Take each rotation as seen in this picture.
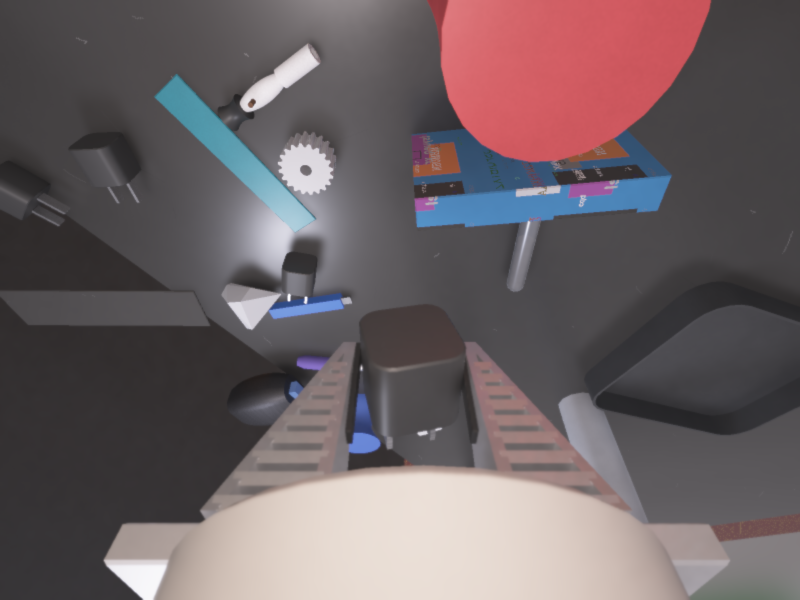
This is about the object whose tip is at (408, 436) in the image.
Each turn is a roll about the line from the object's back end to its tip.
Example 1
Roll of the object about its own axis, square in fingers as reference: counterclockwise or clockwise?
counterclockwise
